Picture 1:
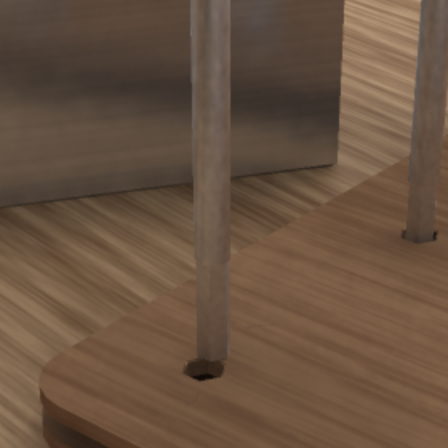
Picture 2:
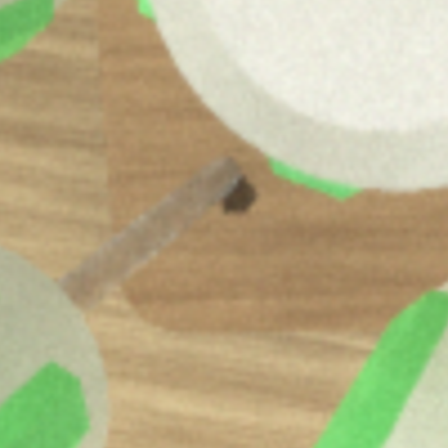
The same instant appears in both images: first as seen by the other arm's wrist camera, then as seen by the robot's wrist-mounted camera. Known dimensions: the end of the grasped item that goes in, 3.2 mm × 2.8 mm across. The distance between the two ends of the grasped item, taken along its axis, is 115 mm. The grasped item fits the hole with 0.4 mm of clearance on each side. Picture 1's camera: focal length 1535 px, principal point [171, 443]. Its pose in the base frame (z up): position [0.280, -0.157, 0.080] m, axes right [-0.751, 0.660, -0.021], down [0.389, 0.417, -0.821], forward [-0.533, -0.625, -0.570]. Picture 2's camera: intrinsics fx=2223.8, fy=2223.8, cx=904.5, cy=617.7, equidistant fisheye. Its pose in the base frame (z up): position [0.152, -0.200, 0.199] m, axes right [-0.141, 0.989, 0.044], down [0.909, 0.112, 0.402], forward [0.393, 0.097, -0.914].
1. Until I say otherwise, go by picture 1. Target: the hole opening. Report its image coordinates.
[204, 368]
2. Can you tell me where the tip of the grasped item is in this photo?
[213, 354]
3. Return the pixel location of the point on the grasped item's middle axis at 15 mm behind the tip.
[212, 205]
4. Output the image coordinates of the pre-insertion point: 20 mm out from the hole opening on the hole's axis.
[202, 166]
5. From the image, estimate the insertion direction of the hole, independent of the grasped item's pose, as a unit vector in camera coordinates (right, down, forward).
[0.02, 0.82, 0.57]
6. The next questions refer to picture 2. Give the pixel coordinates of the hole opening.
[235, 195]
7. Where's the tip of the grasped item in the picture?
[225, 172]
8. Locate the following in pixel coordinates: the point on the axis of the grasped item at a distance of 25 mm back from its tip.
[145, 237]
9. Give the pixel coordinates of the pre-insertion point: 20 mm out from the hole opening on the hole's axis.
[177, 250]
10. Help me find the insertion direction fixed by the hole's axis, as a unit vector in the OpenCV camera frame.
[-0.04, -0.40, 0.91]
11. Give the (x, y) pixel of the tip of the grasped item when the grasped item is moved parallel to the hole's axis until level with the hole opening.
[226, 172]
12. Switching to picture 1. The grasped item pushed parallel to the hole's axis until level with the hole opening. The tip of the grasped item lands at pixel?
[213, 356]
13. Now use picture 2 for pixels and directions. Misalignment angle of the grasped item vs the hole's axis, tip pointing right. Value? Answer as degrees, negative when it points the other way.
1
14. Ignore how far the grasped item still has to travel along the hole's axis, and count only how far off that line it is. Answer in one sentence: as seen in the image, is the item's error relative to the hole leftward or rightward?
Its error is leftward.
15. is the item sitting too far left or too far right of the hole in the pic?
too far left
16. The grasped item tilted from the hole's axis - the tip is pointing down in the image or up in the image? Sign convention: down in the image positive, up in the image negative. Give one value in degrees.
1
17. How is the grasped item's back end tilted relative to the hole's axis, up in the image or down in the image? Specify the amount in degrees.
1° up
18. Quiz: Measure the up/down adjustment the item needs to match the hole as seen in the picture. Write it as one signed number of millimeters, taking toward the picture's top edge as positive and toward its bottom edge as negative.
-2.2 mm
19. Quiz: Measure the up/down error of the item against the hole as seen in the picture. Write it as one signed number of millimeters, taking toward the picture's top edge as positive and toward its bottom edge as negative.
+2.2 mm
